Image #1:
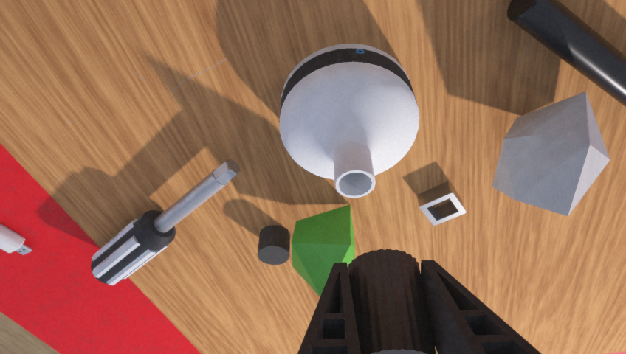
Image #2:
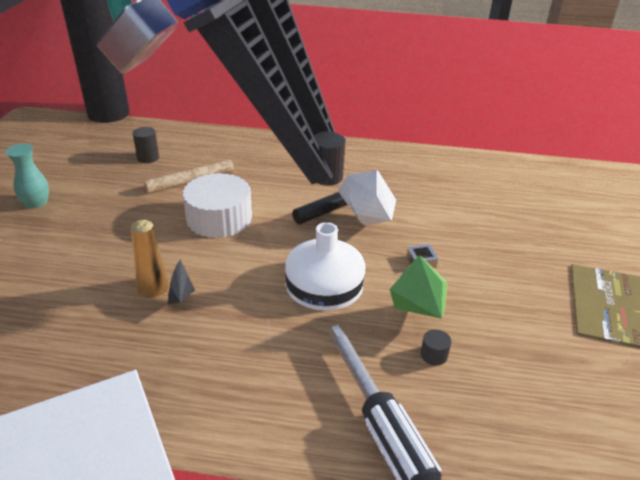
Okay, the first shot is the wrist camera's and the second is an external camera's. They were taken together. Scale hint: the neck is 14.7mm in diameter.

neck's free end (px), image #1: (355, 184)
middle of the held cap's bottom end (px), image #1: (382, 270)
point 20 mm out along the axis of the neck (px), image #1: (359, 227)
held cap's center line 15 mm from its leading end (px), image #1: (388, 318)
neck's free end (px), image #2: (326, 228)
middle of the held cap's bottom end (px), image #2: (327, 177)
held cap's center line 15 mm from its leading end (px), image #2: (328, 157)
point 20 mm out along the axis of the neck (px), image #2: (327, 205)
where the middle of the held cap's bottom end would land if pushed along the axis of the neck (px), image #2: (325, 223)
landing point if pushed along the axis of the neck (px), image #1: (369, 178)
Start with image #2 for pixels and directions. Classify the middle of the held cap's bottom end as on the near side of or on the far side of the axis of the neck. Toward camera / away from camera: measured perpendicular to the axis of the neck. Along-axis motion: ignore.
far side
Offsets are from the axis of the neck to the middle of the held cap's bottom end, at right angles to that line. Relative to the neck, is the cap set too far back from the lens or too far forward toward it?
Too far back from the lens, 5.6 mm.
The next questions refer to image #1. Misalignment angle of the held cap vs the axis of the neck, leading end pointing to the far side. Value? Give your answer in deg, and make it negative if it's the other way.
-0.5
